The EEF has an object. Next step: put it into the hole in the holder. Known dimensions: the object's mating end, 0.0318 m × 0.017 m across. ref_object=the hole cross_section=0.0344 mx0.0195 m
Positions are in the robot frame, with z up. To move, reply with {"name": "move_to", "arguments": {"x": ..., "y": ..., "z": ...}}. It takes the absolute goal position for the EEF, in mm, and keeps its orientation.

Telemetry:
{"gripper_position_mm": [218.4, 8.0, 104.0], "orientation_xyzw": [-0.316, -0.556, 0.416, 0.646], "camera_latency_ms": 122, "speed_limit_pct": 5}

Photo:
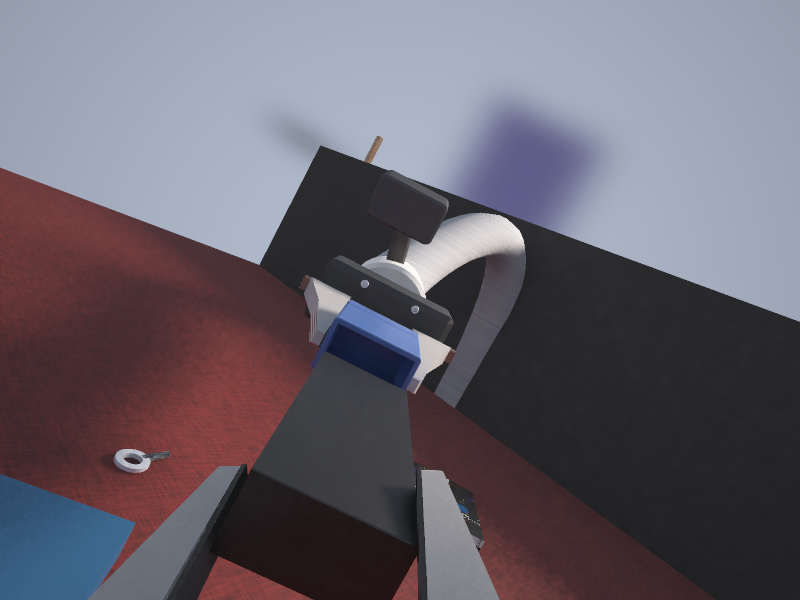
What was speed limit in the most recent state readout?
5%
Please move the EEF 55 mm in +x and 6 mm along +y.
{"name": "move_to", "arguments": {"x": 273.4, "y": 14.0, "z": 104.0}}
